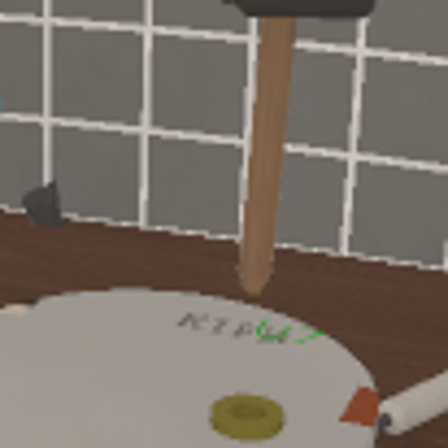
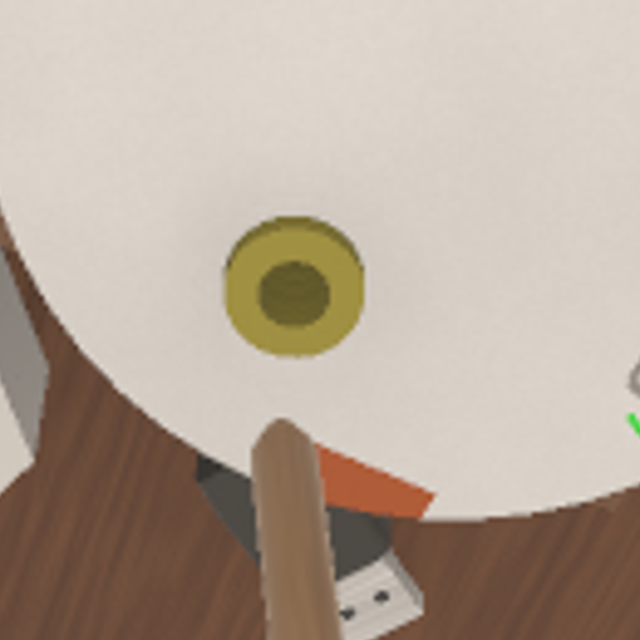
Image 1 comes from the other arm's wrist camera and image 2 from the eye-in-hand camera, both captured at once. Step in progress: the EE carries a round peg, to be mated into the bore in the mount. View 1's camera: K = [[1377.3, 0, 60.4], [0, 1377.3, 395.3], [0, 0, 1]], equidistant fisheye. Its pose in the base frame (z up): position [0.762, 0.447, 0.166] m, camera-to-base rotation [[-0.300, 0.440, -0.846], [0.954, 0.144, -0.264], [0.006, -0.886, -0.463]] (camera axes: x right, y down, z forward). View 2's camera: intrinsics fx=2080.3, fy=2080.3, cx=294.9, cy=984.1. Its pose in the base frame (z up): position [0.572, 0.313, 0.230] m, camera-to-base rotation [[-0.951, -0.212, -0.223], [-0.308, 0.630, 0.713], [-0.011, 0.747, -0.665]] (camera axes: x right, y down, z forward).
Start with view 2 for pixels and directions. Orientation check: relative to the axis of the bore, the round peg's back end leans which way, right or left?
Right
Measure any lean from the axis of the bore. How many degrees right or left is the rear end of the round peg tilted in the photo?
5° right.
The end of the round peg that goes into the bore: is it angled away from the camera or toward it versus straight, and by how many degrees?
Toward the camera, 3°
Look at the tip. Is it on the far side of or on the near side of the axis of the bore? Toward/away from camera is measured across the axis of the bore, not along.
Near side
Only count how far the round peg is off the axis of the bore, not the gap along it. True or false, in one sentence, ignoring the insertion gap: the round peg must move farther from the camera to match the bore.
True, it must move farther from the camera.
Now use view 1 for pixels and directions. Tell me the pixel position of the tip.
(252, 290)
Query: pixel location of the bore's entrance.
(247, 411)
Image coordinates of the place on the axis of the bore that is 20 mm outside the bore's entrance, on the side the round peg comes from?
(255, 311)
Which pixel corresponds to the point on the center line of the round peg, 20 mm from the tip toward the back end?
(264, 179)
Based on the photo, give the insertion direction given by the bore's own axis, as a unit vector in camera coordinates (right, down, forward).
[-0.01, 0.89, 0.46]
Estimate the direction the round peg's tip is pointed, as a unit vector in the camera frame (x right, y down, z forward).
[-0.06, 0.92, 0.38]
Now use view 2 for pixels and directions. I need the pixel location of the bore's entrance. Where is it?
(294, 295)
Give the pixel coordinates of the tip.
(280, 431)
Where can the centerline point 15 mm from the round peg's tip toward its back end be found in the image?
(294, 541)
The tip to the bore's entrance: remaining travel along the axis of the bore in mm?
24.3 mm
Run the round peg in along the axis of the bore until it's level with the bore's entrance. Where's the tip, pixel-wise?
(284, 286)
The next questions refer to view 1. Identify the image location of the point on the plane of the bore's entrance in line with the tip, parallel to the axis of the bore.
(243, 413)
